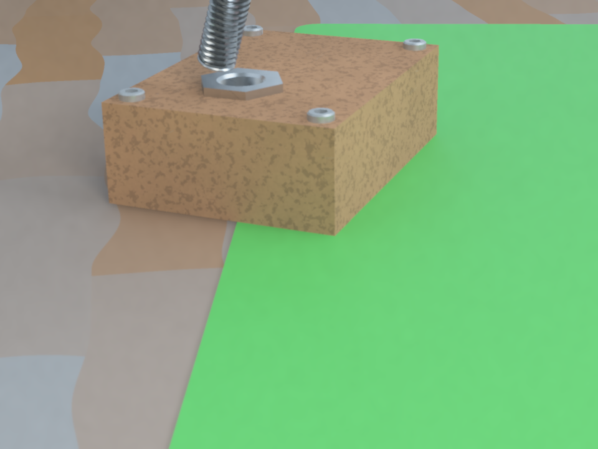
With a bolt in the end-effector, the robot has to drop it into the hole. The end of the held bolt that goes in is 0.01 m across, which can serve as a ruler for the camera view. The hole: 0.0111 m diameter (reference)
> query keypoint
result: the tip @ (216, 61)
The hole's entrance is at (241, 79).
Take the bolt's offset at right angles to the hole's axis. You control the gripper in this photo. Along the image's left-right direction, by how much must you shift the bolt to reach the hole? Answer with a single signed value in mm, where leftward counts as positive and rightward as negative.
-6.2 mm
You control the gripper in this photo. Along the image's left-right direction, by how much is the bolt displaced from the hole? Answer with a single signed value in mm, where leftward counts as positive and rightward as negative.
+6.2 mm
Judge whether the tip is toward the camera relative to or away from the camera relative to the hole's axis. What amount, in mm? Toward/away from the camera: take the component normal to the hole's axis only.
4.4 mm toward
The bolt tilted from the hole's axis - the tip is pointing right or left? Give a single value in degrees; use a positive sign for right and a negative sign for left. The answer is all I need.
-13
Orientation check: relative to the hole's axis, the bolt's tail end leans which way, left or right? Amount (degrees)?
13 deg right
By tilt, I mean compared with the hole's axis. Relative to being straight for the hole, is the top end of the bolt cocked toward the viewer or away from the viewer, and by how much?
Toward the viewer, 16°
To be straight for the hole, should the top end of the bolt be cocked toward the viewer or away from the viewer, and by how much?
Away from the viewer, 16°
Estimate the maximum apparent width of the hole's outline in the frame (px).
44
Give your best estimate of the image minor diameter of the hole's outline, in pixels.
12
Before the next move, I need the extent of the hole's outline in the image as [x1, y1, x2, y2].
[219, 73, 263, 85]
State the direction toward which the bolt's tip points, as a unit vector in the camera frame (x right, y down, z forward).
[-0.24, 0.77, 0.60]
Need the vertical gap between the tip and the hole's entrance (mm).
5.9
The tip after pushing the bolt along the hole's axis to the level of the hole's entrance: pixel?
(216, 84)
